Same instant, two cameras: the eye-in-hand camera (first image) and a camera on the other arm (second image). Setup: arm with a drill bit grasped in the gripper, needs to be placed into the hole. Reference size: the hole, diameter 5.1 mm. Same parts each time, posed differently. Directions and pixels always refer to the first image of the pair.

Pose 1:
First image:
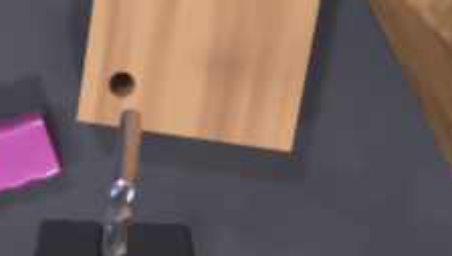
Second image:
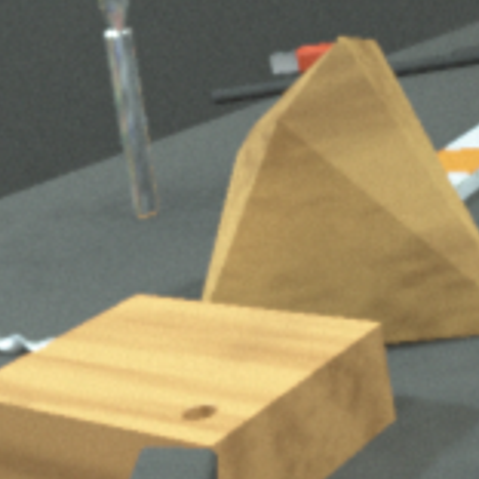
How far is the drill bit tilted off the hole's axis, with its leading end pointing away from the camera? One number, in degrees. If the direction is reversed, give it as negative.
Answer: -4.8

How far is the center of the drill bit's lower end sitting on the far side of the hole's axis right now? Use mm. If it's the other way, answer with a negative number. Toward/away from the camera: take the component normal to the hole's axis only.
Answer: -3.6

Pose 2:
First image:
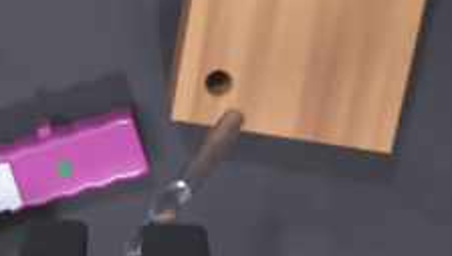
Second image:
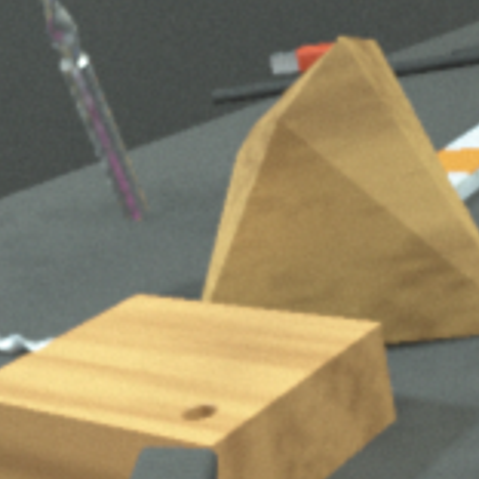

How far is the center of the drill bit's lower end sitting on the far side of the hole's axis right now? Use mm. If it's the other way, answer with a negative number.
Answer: -3.9

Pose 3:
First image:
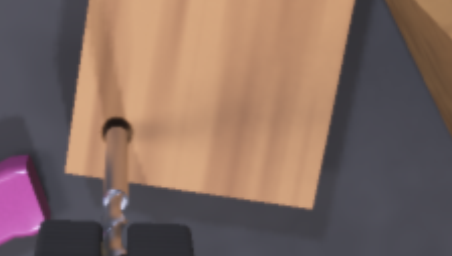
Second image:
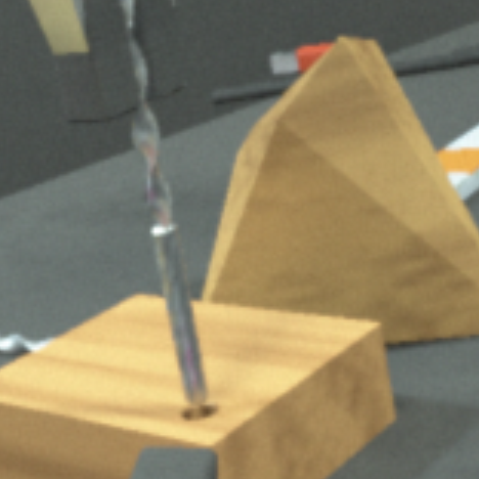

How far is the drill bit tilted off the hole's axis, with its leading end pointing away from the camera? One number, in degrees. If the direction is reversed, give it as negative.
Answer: 0.0

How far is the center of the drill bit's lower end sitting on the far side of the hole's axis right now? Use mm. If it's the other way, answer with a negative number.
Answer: 0.0
